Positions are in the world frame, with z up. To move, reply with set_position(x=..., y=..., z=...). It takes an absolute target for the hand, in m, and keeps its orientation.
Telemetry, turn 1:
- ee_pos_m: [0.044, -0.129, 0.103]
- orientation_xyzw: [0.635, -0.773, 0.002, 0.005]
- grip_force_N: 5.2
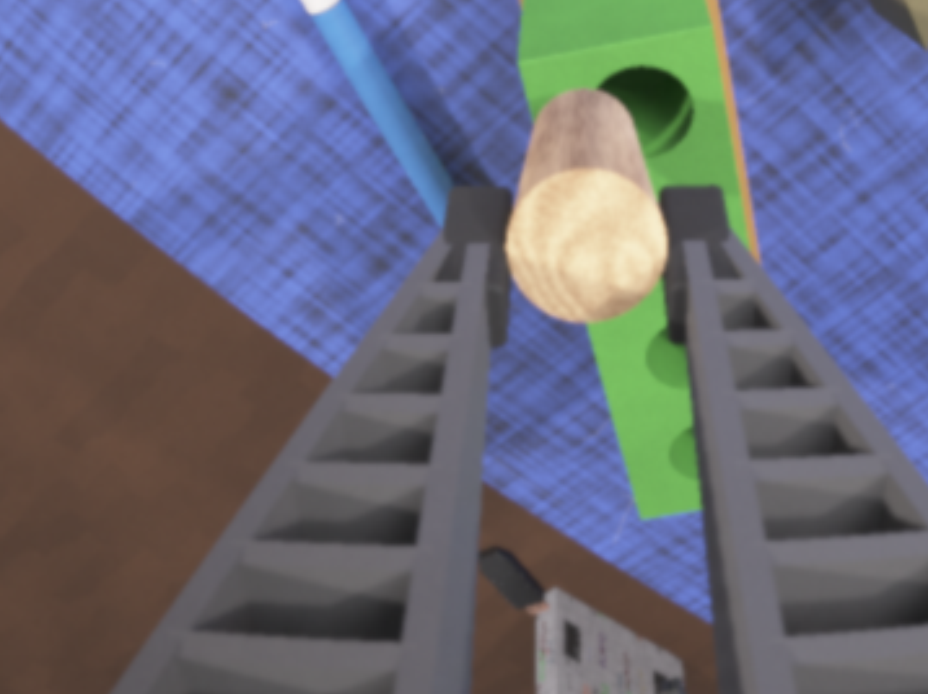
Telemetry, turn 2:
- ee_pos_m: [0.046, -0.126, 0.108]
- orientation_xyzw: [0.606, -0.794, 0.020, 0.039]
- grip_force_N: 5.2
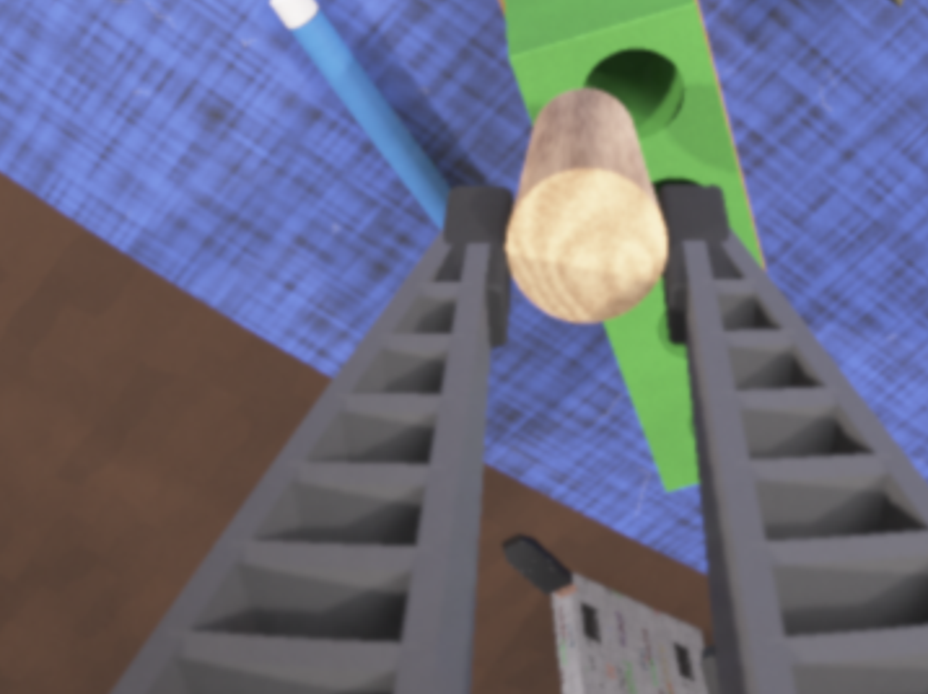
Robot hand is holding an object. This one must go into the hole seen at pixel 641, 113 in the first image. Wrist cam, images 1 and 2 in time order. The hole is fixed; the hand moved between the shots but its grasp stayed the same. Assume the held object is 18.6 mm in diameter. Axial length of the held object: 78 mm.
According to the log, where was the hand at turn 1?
[0.044, -0.129, 0.103]
